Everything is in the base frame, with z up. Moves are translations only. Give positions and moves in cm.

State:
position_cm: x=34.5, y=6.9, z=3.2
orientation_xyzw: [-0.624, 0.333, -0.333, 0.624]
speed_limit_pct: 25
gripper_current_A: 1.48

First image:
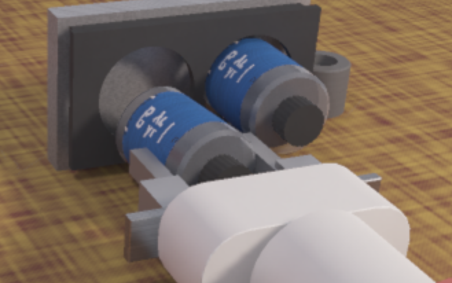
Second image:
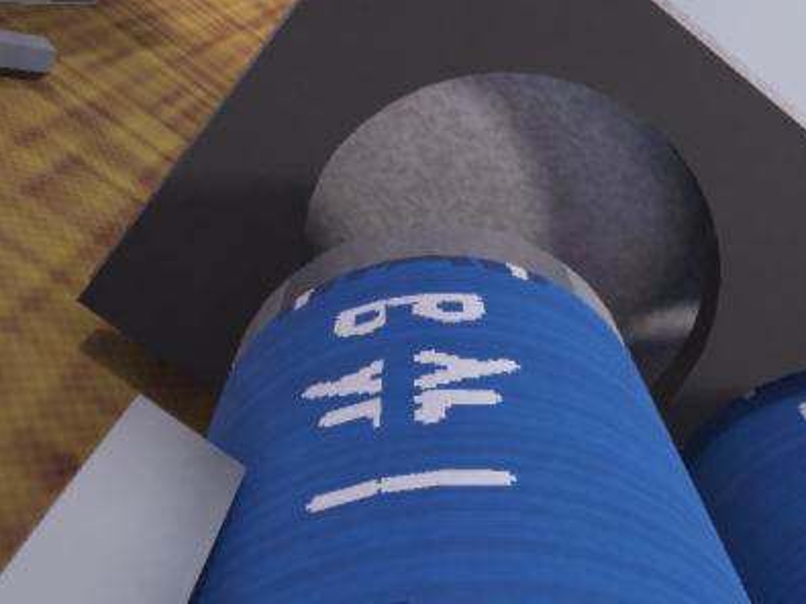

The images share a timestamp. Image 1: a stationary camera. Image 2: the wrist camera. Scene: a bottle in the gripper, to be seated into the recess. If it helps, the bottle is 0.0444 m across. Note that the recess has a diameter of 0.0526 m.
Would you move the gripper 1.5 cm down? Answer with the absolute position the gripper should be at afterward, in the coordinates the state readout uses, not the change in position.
x=34.5, y=6.9, z=1.7
